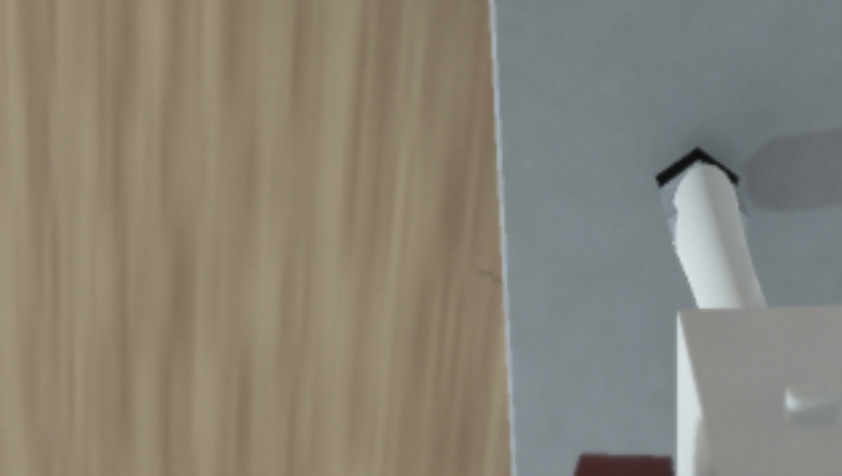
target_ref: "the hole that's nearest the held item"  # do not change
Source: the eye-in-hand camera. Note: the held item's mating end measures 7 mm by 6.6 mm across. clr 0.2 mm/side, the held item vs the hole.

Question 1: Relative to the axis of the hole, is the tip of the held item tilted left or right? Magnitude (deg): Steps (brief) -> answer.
Tip at (698, 199)
50 mm back along its center line: (775, 447)
If it were straight, that would be at (655, 449)
The difference has a component of 117.5 px right
At about 16.11 px/mm, that's 117.5 / 16.11 = 7.3 mm
Its tail end leans asin(7.3 / 50) = 8° that way, so its tip points left
Answer: Left, 8°

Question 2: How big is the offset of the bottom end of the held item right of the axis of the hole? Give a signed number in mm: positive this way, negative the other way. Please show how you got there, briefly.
Tip at (698, 199), hole at (697, 190)
Gap along the axis ≈ 2.7 mm
Pushed straight in, it lands at (700, 190)
Its miss has a component of 2.5 px right
Scale that way ≈ 11.3 px/mm
Offset = 2.5 / 11.3 = 0.2 mm
Answer: 0.2

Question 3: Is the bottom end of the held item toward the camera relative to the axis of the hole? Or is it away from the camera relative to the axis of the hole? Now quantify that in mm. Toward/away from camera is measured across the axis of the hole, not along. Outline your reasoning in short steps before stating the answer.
Tip at (698, 199), hole at (697, 190)
Gap along the axis ≈ 2.7 mm
Pushed straight in, it lands at (700, 190)
Its miss has a component of 0.9 px toward the camera
Scale that way ≈ 10.91 px/mm
Offset = 0.9 / 10.91 = 0.1 mm
Answer: Toward, 0.1 mm

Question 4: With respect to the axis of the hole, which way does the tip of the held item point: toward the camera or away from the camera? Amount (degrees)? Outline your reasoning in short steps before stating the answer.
Tip at (698, 199)
50 mm back along its center line: (775, 447)
If it were straight, that would be at (655, 449)
The difference has a component of 18.9 px toward the camera
At about 14.53 px/mm, that's 18.9 / 14.53 = 1.3 mm
Its tail end leans asin(1.3 / 50) = 1° that way, so its tip points away from the camera
Answer: Away, 1°

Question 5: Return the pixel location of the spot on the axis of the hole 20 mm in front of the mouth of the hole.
(683, 268)

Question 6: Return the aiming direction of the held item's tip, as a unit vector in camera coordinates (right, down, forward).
[-0.10, -0.45, 0.89]
